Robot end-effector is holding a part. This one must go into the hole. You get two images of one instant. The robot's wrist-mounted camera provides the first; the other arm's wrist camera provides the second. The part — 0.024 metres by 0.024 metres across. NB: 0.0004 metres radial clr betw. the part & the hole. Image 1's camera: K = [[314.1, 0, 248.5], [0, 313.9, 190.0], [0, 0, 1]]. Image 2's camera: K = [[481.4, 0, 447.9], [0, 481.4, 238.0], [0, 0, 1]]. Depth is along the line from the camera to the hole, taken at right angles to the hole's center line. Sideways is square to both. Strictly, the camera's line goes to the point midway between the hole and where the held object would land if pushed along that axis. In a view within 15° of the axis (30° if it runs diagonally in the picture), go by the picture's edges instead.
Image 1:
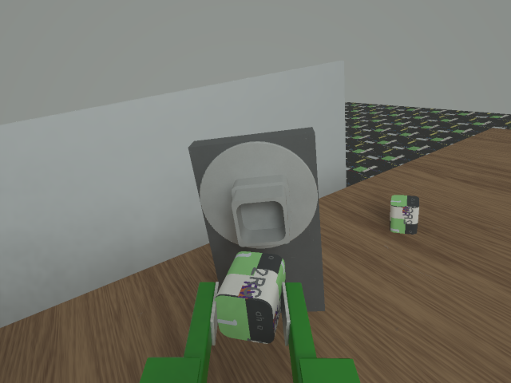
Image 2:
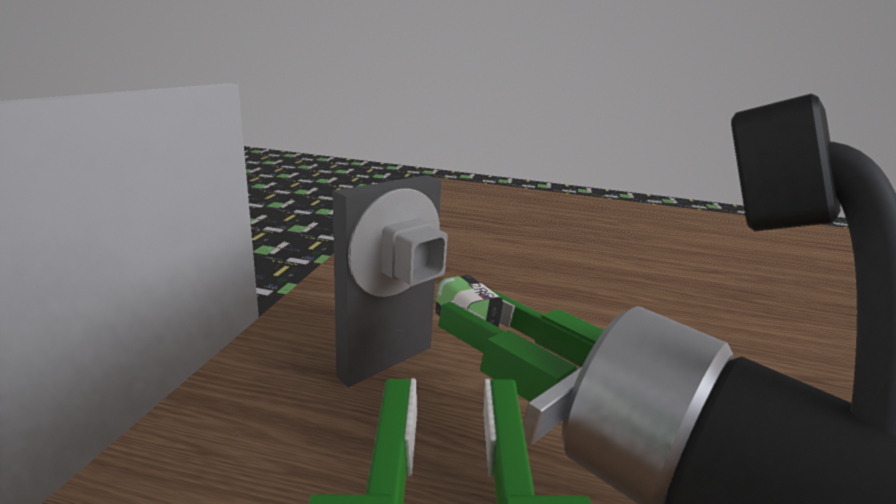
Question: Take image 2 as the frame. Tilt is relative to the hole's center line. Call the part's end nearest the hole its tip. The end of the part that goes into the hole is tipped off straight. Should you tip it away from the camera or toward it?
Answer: toward
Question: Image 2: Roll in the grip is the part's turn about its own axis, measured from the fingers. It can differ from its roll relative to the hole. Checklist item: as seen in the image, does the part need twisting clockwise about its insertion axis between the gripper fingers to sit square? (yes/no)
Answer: Yes
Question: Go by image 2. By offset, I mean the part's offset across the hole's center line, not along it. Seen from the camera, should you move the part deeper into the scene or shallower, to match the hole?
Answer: Shallower
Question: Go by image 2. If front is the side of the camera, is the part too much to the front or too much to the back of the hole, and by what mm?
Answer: Too much to the back, 7.3 mm.
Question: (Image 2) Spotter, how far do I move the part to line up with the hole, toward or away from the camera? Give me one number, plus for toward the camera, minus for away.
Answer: +7.3 mm
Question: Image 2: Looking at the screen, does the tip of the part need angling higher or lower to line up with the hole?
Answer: Lower
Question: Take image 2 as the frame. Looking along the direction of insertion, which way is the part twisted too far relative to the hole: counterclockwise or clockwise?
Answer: clockwise
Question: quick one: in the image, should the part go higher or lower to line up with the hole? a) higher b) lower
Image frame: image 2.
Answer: a
